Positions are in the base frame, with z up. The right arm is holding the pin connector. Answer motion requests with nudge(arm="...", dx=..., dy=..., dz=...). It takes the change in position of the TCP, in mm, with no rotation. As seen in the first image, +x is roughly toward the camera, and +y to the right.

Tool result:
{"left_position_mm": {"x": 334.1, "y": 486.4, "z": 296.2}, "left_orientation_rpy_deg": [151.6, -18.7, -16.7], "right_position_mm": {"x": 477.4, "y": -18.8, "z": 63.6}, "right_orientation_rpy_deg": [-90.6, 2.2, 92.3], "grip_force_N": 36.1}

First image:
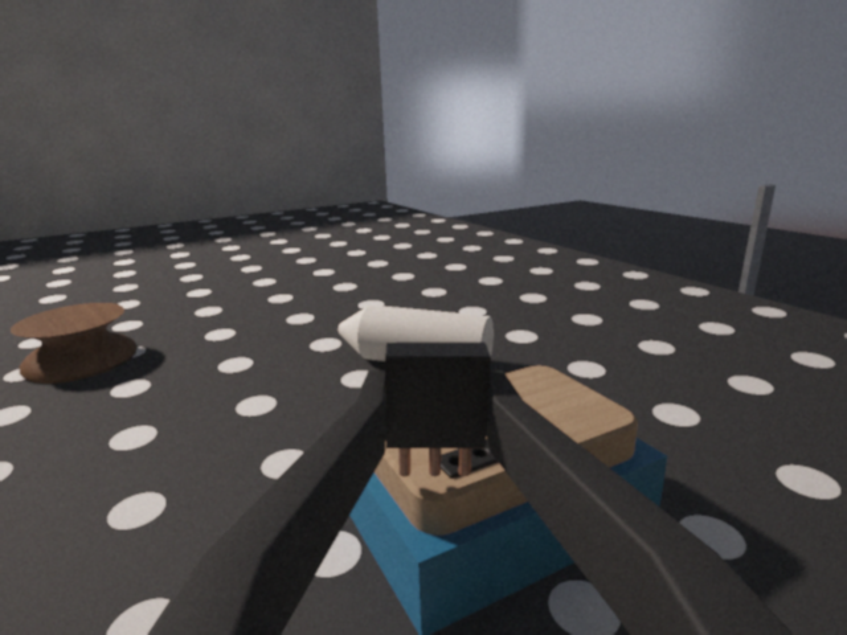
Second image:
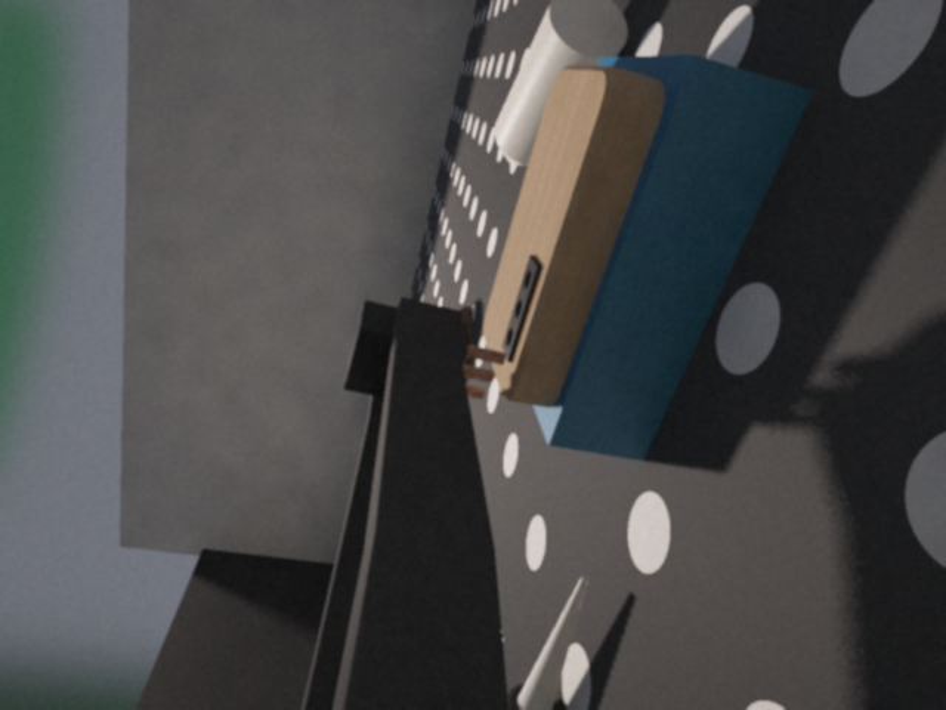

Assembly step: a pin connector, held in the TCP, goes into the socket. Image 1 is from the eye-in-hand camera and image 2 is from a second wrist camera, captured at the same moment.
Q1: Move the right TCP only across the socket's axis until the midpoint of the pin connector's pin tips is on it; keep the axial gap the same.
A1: nudge(arm="right", dx=-12.7, dy=13.4, dz=0.0)
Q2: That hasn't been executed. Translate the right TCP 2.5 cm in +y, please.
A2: nudge(arm="right", dx=0.0, dy=25.0, dz=0.0)
